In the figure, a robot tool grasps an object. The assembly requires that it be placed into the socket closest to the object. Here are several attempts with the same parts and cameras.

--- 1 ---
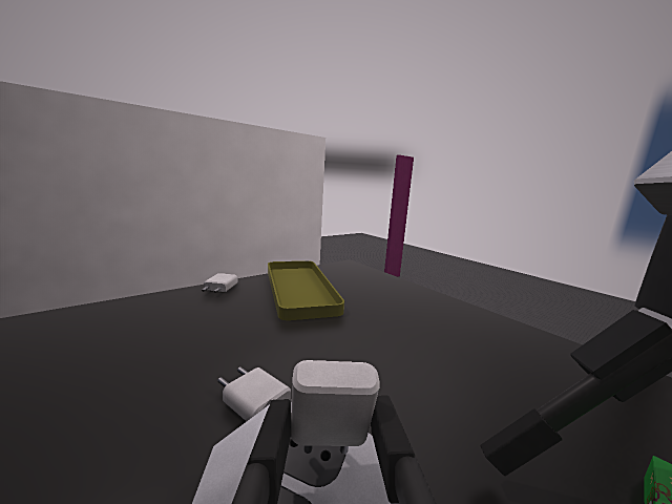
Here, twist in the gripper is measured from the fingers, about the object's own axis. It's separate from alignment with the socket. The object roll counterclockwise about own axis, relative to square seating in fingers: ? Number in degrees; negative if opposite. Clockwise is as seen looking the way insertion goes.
0
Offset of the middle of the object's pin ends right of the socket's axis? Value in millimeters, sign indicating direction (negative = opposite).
8.7
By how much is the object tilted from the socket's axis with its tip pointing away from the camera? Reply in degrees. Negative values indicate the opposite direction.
4
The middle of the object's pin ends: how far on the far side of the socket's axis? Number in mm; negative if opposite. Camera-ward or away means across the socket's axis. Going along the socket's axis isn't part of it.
-4.3
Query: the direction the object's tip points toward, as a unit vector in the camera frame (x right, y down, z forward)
[-0.10, 0.88, 0.46]
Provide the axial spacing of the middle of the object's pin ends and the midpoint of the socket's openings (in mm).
4.1

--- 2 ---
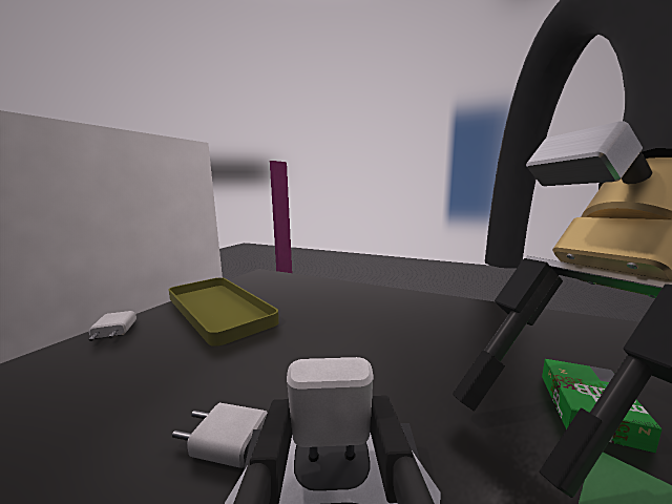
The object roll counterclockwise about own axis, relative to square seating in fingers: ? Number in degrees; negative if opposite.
0
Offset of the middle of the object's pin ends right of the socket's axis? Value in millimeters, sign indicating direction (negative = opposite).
0.0
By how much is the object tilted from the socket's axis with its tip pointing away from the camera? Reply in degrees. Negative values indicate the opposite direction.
0
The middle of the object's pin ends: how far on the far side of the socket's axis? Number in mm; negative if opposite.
0.0
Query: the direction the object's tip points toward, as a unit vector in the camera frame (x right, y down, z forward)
[0.01, 0.92, 0.40]
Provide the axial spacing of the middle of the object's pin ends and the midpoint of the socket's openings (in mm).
1.6

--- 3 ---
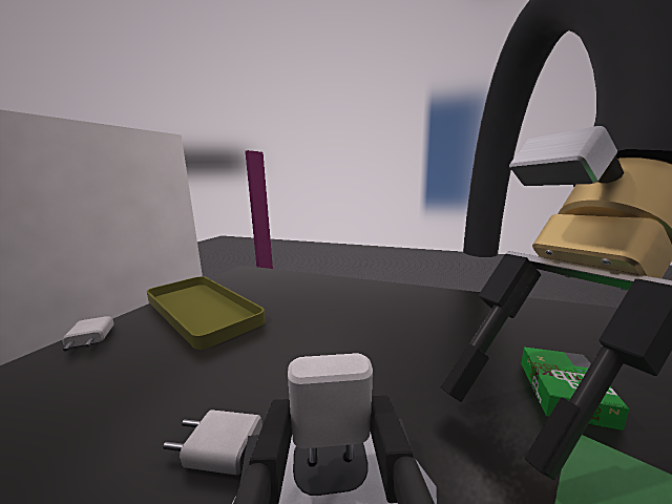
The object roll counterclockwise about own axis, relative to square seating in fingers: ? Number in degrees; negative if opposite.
3
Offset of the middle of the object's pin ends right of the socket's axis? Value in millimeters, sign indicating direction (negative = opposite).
0.8
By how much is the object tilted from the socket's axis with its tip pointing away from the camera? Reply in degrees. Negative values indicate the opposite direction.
-7
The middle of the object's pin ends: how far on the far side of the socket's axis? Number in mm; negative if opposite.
-2.8
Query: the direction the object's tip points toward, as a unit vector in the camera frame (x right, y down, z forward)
[0.01, 0.95, 0.32]
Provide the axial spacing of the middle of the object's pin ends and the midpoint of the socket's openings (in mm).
6.0

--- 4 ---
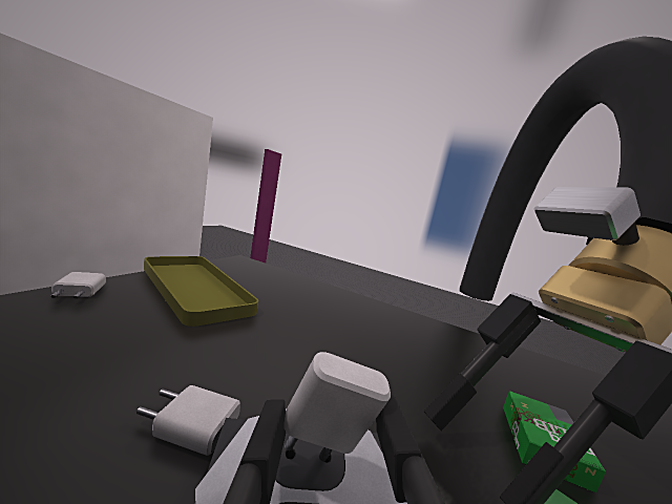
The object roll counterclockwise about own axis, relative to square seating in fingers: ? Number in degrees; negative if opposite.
-3
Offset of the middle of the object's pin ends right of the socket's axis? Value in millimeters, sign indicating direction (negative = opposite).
-1.9
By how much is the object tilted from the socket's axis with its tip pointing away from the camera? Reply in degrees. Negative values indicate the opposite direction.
-3
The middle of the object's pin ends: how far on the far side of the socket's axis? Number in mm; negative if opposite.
-0.6
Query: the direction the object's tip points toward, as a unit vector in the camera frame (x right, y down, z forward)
[-0.41, 0.85, 0.34]
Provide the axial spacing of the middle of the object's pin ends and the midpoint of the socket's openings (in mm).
2.6

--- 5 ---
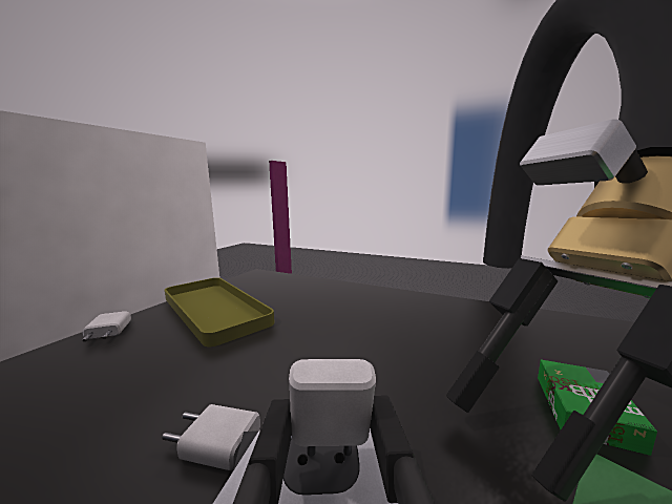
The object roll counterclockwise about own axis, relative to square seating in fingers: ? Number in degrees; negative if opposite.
0
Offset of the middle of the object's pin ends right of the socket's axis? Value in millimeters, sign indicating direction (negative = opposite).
4.5
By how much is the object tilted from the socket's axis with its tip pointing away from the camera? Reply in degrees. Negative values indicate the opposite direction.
2
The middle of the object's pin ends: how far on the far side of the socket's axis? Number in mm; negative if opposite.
2.5
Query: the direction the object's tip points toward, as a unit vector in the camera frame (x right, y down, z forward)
[-0.03, 0.91, 0.42]
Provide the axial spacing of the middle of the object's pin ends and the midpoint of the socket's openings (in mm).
0.6

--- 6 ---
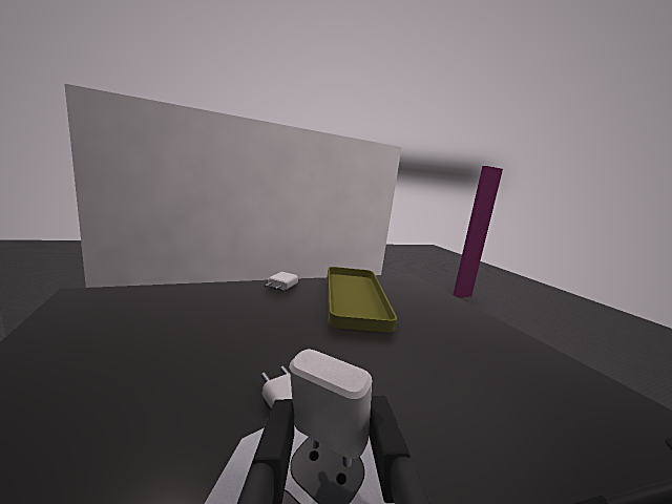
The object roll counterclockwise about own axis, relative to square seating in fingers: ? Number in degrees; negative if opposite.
-31
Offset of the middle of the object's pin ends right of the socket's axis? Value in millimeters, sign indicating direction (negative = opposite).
2.1
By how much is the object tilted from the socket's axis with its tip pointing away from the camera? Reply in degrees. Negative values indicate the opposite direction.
0
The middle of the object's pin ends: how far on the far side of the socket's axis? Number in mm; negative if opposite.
-1.0
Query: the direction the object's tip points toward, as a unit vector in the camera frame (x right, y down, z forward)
[0.00, 0.92, 0.39]
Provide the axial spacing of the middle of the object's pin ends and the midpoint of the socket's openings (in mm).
11.9
